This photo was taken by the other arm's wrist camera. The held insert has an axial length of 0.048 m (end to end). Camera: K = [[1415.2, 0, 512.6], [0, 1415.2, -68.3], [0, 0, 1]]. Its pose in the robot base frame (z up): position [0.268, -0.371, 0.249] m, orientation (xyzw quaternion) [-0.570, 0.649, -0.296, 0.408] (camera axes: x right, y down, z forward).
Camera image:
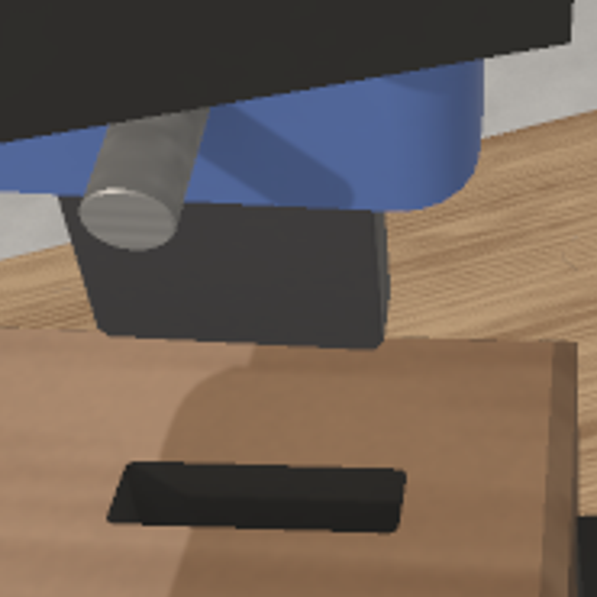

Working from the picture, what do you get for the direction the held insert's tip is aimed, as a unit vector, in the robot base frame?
[0.19, 0.20, -0.96]

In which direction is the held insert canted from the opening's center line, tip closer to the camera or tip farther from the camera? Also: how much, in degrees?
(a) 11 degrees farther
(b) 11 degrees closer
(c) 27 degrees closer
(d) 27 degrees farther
a

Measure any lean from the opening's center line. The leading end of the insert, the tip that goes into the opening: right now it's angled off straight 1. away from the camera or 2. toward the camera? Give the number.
1

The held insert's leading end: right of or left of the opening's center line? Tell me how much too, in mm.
right, 1.0 mm

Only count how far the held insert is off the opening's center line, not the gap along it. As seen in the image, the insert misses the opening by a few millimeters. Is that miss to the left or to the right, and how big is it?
To the right, 1.0 mm

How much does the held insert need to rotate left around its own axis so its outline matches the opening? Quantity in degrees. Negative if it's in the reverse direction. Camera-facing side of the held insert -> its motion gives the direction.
1

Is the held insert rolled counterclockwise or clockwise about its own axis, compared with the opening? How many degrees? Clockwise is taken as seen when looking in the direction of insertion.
counterclockwise, 1 degree

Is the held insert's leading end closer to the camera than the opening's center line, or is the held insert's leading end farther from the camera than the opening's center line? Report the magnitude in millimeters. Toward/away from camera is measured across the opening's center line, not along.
farther, 4.0 mm

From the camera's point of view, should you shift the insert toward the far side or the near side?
The near side

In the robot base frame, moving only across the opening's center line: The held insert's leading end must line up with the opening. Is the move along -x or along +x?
-x

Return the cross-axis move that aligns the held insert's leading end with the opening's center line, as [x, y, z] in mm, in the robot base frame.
[-4.1, -0.1, 0.0]
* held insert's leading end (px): (247, 316)
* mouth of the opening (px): (258, 496)
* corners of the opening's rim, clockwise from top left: (127, 460), (408, 469), (397, 533), (103, 523)
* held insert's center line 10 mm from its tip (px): (223, 186)
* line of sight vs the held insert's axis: 35 degrees
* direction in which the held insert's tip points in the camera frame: [-0.02, 0.76, 0.65]
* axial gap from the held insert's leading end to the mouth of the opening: 8.0 mm
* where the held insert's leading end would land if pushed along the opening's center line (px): (267, 429)
